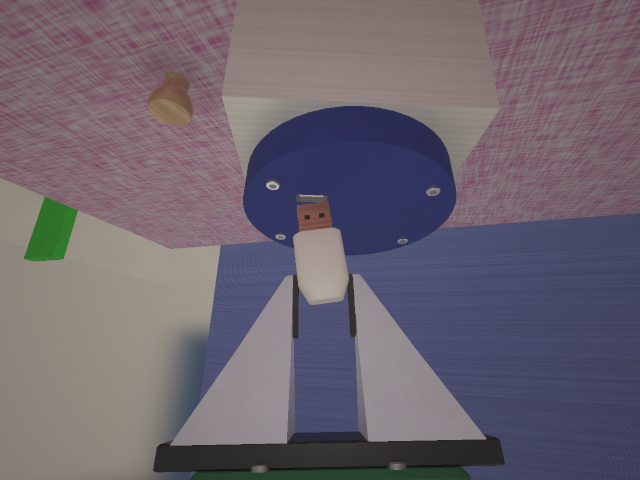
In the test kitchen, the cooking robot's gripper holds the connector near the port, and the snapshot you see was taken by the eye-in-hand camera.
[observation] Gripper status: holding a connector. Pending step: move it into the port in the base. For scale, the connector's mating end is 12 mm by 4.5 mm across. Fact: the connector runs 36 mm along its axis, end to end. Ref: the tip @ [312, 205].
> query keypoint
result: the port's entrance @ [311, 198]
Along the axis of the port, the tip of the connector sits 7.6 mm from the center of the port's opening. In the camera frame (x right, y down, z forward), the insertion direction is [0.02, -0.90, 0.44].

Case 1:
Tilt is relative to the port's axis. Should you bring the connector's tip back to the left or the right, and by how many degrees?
The right, 9°

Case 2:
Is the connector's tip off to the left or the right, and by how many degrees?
The left, 9°

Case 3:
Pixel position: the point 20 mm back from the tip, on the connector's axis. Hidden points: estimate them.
[319, 255]

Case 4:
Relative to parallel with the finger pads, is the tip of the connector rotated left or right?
Left

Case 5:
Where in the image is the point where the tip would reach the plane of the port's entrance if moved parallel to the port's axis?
[313, 189]

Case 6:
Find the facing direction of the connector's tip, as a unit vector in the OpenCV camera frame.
[-0.13, -0.90, 0.41]

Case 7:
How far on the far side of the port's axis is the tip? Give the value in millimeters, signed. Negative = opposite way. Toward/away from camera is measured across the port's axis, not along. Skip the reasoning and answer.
-7

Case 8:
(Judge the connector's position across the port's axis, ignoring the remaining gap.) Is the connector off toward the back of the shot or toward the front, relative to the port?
Toward the front

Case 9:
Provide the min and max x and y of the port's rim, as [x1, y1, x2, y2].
[295, 194, 327, 202]

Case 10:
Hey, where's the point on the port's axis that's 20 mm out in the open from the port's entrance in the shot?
[309, 243]
